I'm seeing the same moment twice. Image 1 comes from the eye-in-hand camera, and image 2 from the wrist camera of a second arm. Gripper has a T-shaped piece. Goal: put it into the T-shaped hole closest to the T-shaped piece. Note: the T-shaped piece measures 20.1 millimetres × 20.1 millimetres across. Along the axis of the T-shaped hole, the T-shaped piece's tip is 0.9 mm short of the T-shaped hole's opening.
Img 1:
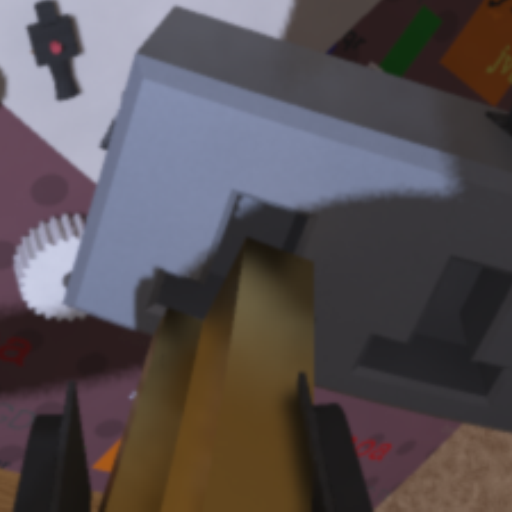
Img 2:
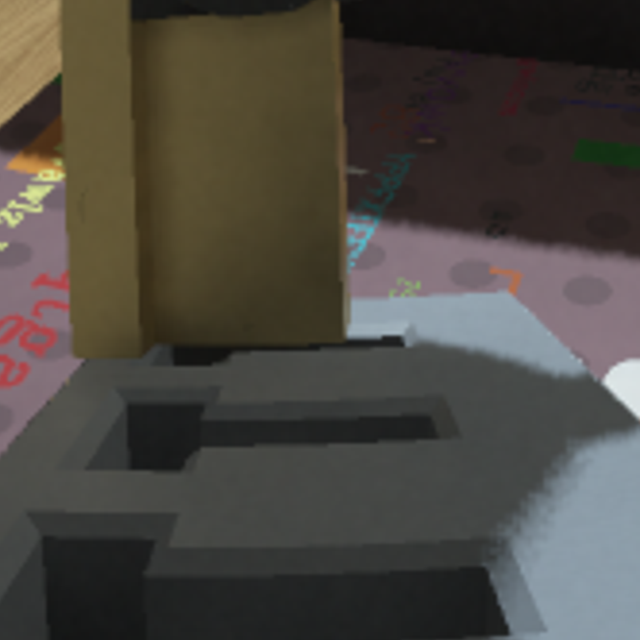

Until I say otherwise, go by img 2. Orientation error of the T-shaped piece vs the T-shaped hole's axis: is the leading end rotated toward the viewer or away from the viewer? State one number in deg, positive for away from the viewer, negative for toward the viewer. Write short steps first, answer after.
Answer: If it were straight, the T-shaped piece would be seen about 80° from end-on
It's seen about 79° from end-on
Its rear end leans 80 - 79 = 1° toward the viewer, so its leading end points away from the viewer
Answer: 1
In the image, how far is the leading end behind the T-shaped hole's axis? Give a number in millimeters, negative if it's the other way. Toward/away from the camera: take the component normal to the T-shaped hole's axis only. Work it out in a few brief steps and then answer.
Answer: Img 2: leading end at [223, 333], T-shaped hole at [281, 338]
Img 1: leading end at [249, 307], T-shaped hole at [247, 272]
Let g be the gap along the axis, d the offset away from img 2's camera, and s the offset to the right in img 2
s ≈ -4.7 mm
In img 2 it looks 0.6 mm out along the axis: 0.98 g + 0.17 d = 0.6
In img 1 it looks 1.1 mm across the axis (right is positive): -0.99 d + 0.12 s = 1.1
Solving: g = 0.9 mm, d = -1.7 mm
Answer: -1.7
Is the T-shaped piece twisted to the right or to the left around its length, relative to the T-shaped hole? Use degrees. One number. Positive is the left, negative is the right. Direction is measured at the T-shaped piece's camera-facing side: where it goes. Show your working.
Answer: Across its leading end, its midline runs from [102, 332] to [347, 331]
Matched to the T-shaped hole, that would run from [100, 334] to [347, 329]
So it's rolled about 5° to the left
Answer: 5
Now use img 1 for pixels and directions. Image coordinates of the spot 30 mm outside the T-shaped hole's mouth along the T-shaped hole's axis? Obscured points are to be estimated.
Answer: [219, 419]
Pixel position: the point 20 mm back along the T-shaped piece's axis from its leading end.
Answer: [237, 402]
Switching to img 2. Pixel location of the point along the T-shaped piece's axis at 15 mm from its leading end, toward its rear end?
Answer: [216, 151]
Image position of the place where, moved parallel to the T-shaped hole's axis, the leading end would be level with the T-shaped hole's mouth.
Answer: [223, 343]
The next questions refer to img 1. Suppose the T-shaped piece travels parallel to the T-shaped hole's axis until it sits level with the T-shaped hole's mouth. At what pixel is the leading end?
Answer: [250, 303]
